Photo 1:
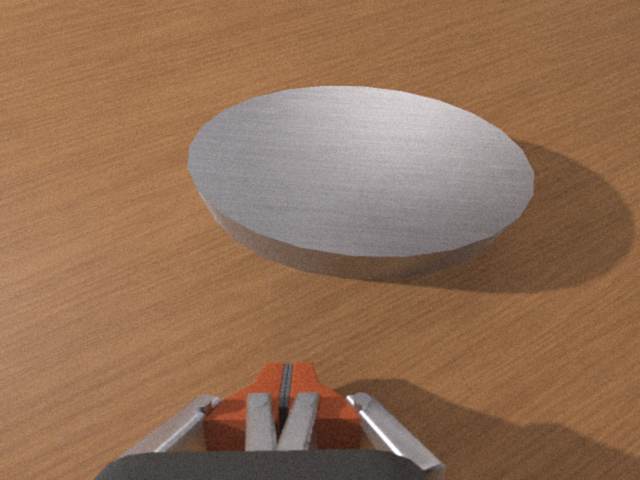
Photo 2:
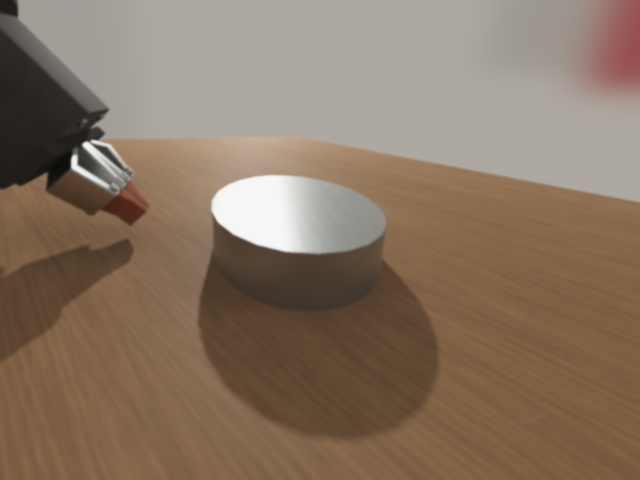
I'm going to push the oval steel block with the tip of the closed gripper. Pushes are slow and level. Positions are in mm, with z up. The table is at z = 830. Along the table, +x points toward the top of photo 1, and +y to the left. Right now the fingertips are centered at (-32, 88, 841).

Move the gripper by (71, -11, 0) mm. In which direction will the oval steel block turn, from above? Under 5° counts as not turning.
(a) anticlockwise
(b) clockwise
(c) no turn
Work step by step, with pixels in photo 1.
The push goes from (289, 377) to (321, 200).
In photo 1, it goes mostly up.
The center of mass is at (354, 177).
The push's line passes left of the center of mass.
Pushing up, left of the center of mass, turns it clockwise.
Answer: b
